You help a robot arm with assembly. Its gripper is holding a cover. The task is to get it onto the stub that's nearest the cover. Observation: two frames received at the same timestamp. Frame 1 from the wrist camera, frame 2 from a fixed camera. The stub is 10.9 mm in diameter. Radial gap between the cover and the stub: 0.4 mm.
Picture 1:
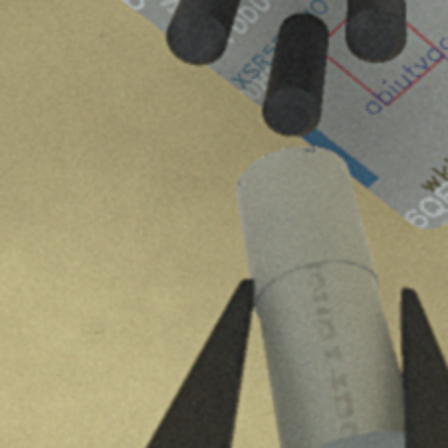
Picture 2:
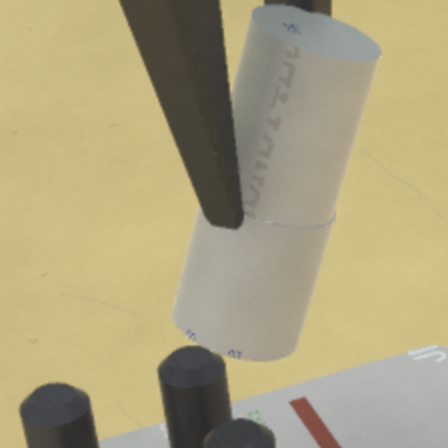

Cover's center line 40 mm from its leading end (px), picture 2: (306, 72)
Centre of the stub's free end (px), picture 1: (290, 119)
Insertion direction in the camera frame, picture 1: [0.04, -0.47, 0.88]
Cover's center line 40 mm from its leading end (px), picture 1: (344, 420)
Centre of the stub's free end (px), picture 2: (237, 431)
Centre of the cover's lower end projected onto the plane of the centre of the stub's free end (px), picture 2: (247, 425)
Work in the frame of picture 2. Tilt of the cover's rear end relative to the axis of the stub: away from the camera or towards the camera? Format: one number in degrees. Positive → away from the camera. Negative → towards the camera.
5
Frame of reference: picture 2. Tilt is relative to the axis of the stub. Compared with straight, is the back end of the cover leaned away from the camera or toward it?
Away from the camera
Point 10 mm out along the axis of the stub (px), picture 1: (285, 151)
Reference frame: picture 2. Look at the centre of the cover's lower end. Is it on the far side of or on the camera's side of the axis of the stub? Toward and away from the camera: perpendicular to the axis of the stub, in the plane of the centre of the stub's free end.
Far side
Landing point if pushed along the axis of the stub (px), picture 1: (300, 122)
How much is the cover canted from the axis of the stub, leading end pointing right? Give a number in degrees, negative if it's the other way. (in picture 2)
-20
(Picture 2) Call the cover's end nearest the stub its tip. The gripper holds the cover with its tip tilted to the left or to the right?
The tip is tilted to the left.
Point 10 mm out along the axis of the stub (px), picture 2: (230, 377)
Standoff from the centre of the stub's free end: 18 mm
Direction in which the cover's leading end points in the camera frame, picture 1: [-0.21, -0.67, 0.71]
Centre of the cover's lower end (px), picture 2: (234, 328)
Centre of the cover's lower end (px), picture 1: (292, 182)
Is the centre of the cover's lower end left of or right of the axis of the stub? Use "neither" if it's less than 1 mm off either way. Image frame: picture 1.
Right
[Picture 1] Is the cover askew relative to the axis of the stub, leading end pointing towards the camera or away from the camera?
Towards
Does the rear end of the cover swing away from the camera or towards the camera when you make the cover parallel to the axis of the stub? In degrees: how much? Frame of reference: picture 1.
Towards, 13°
